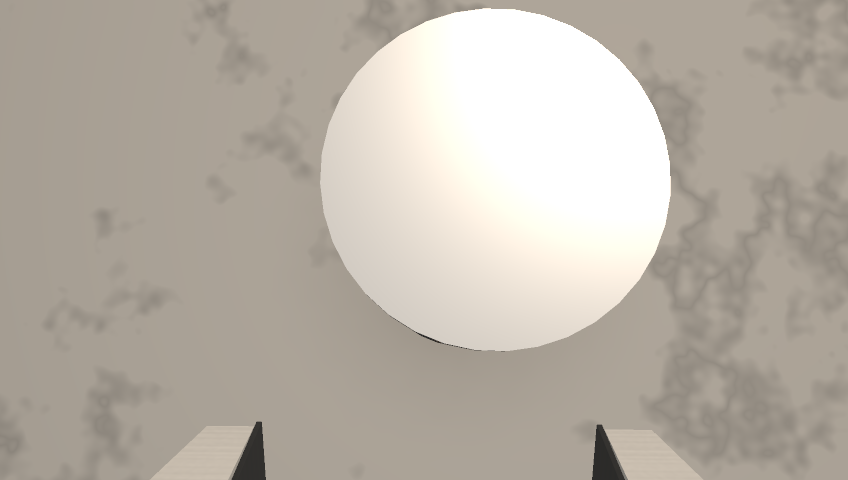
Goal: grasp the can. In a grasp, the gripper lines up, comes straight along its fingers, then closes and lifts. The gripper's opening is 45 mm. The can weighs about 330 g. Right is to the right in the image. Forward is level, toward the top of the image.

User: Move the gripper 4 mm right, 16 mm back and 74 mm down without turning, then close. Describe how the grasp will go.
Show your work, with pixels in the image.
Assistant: Open fingertips: (348, 474) and (540, 476)
Their height above the table: 79 mm
Way in: clear.
Between the pads: nothing. They close 27 mm to the side of it.
Answer: The fingers miss it, and close on air.

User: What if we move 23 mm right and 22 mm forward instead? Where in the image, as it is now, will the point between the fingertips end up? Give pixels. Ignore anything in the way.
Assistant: (592, 296)
